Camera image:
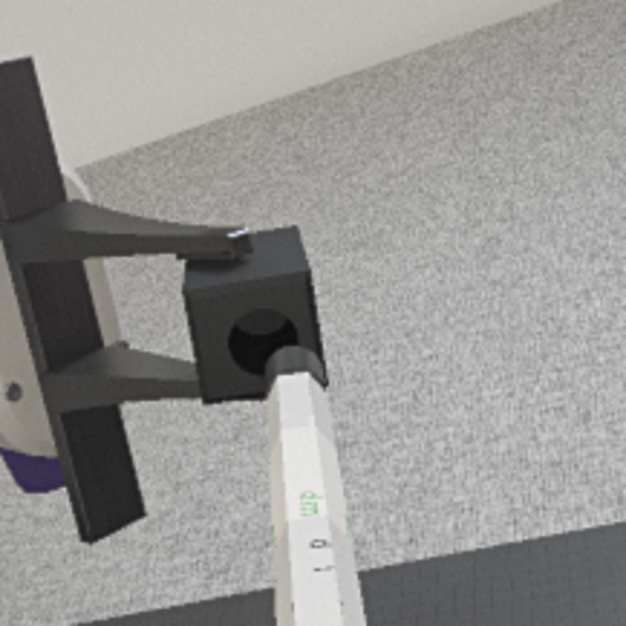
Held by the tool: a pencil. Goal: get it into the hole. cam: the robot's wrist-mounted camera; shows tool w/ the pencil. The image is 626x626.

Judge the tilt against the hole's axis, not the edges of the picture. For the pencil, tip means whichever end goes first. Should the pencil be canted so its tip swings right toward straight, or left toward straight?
Left
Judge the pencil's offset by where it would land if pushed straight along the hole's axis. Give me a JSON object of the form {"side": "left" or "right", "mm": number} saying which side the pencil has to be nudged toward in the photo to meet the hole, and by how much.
{"side": "left", "mm": 4.3}
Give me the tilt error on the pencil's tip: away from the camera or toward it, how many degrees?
Toward the camera, 3°
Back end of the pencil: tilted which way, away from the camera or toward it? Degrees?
Away from the camera, 3°
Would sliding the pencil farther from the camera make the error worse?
No
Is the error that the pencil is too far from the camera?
No
